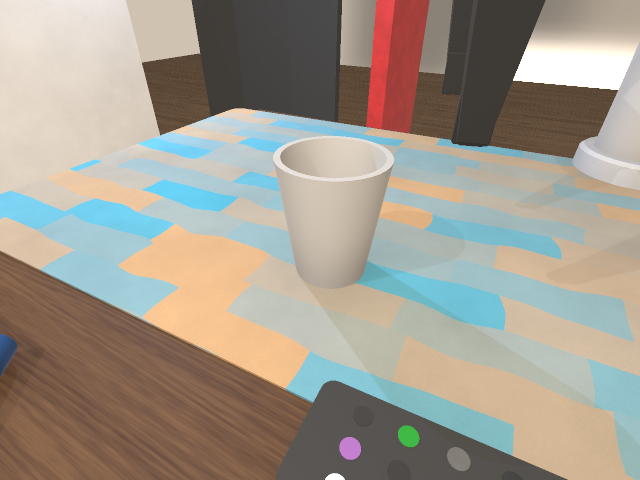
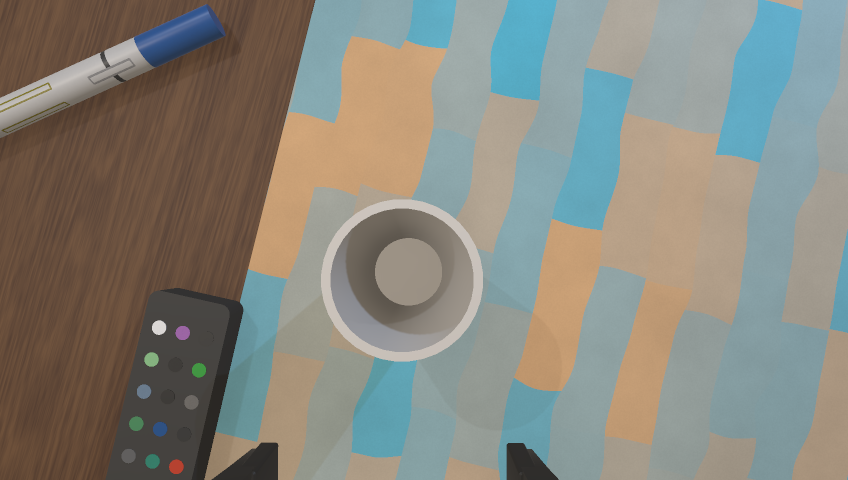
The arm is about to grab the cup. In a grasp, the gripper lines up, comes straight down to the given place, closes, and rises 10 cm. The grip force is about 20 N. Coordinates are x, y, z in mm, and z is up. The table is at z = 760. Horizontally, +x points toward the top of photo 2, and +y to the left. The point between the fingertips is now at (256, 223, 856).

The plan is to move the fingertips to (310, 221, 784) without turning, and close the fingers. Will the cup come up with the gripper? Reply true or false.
true

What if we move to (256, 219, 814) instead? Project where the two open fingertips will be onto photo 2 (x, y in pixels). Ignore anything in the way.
(321, 413) and (496, 413)

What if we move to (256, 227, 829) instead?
(291, 427) and (482, 428)

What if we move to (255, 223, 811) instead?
(314, 411) and (486, 411)

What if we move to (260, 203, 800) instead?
(366, 390) and (528, 391)
